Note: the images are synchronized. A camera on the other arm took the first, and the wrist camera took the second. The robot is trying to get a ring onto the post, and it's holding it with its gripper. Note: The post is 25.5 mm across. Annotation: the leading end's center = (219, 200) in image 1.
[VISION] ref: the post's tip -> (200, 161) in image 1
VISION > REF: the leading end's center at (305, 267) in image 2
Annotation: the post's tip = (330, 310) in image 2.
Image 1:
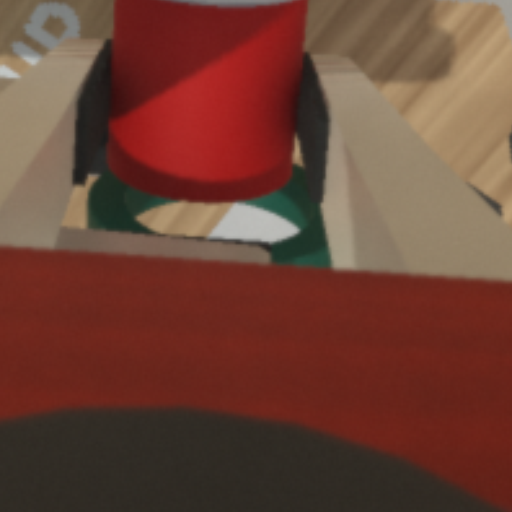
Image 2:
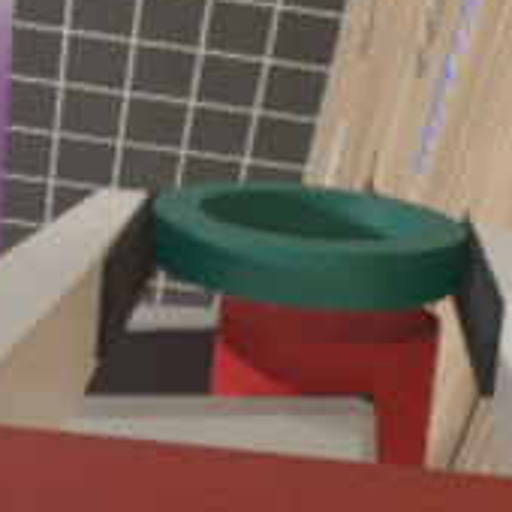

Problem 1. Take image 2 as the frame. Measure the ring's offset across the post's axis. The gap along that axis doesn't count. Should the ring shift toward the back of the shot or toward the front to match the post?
Toward the front
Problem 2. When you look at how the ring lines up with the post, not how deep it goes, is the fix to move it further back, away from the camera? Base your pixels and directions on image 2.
No
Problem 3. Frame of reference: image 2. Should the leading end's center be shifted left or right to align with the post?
right
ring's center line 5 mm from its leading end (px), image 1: (216, 233)
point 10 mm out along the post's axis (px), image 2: (339, 225)
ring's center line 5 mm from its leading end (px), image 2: (309, 225)
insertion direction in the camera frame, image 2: [-0.10, 0.98, 0.16]
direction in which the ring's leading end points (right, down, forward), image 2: [-0.10, 0.98, 0.16]
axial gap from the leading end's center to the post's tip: 0.40 cm
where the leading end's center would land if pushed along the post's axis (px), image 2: (301, 301)
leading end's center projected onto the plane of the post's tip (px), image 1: (221, 173)
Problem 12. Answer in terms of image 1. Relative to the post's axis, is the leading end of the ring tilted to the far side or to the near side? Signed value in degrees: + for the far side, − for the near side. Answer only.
0
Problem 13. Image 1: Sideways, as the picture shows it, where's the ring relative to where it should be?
Too far right
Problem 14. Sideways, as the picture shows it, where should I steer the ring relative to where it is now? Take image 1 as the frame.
Further left
